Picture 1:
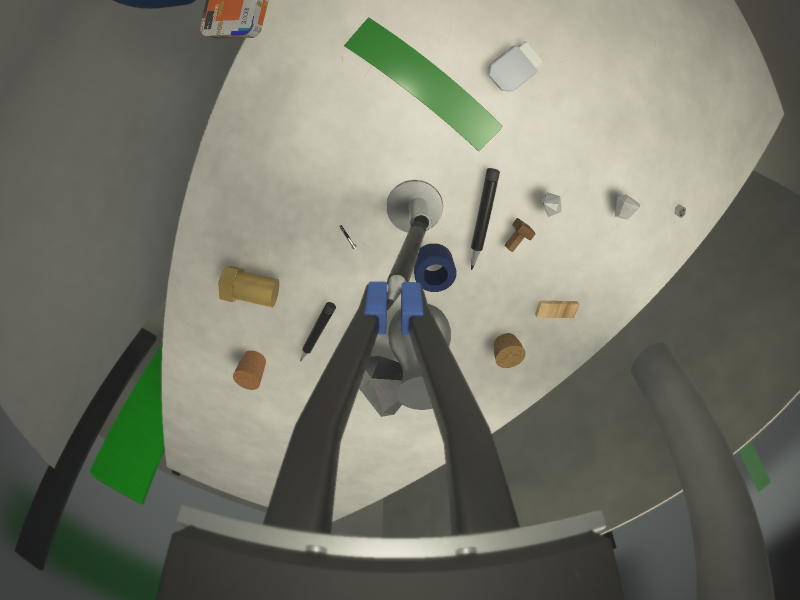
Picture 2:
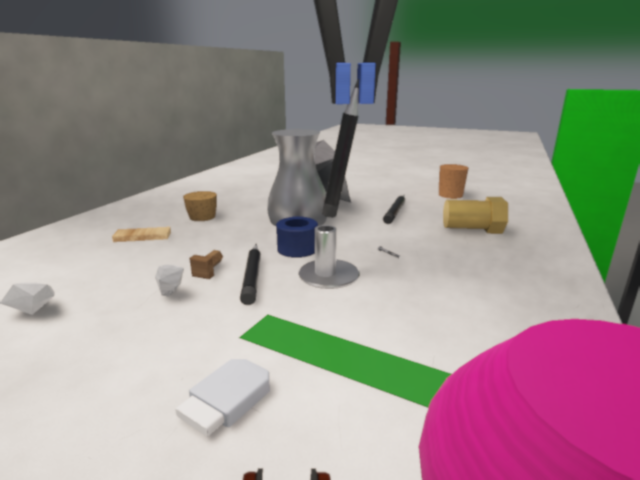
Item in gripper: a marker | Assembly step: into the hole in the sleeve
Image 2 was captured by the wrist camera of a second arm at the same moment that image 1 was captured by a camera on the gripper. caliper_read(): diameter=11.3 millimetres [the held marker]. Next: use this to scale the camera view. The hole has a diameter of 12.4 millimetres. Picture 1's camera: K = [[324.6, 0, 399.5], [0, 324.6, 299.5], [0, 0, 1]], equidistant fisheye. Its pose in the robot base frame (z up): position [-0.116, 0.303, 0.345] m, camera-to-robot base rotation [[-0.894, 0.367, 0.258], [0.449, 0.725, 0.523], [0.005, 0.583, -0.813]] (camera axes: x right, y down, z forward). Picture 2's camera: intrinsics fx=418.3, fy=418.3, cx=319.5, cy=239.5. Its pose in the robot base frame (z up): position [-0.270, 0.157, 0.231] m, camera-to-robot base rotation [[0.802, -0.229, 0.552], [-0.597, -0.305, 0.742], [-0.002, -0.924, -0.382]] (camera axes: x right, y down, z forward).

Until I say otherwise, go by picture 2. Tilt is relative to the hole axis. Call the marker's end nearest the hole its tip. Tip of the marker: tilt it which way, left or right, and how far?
11° to the right
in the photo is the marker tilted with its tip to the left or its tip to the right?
left
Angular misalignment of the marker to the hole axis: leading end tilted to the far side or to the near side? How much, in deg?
2° to the near side
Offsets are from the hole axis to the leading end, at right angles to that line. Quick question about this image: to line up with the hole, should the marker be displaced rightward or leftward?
It should be displaced leftward.
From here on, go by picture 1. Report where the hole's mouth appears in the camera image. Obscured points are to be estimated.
[420, 222]
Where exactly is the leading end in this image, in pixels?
[418, 228]
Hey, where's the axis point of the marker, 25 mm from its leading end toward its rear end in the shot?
[412, 242]
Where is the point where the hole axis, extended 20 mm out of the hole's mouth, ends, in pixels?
[422, 233]
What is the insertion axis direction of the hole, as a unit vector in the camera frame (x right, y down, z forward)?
[0.00, -0.58, 0.81]
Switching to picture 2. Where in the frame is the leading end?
[328, 215]
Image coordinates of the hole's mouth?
[325, 228]
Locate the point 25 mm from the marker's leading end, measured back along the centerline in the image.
[335, 183]
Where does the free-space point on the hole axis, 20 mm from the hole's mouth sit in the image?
[325, 203]
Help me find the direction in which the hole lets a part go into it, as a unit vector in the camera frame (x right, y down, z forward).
[0.00, 0.92, 0.38]
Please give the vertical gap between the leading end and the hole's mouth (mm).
10
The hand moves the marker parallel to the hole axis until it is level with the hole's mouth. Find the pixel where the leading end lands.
[328, 228]
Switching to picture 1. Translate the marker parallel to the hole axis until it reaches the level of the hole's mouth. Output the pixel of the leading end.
[417, 222]
